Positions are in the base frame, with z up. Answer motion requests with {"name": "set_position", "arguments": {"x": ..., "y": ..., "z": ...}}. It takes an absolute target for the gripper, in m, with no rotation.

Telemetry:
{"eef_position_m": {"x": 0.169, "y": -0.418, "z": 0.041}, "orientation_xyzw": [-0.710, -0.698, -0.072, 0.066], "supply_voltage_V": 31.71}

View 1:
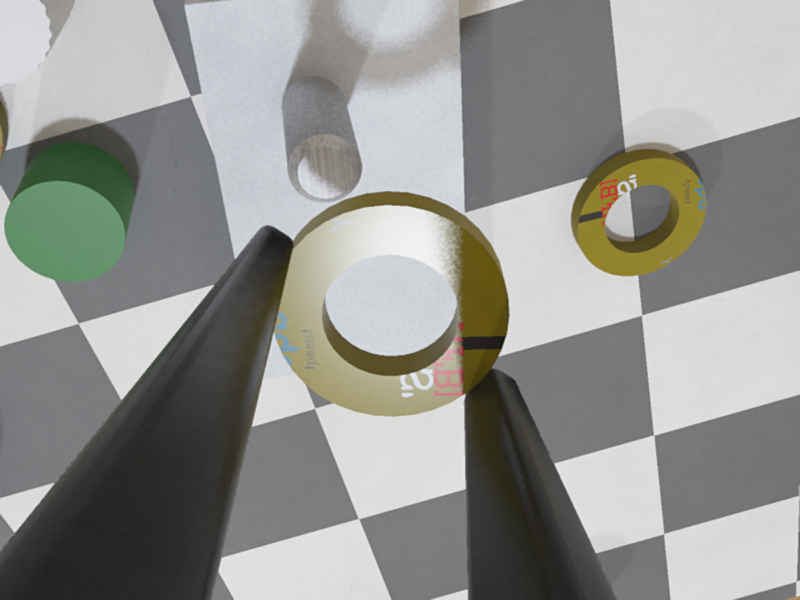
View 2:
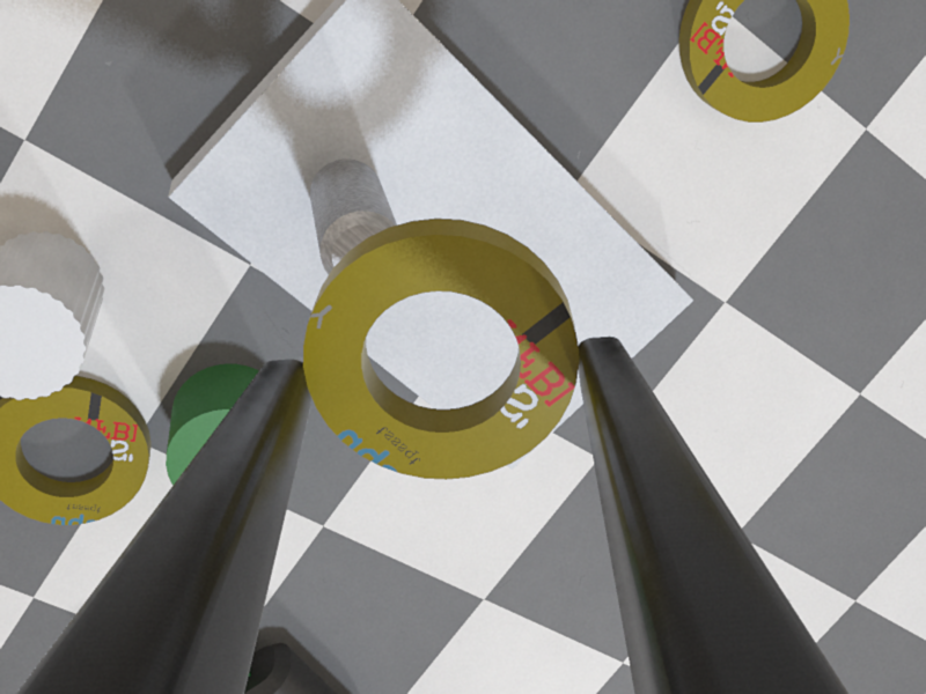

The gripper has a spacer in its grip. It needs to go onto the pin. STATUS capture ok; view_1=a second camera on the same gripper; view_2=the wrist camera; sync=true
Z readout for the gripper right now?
0.041 m
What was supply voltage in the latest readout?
31.71 V
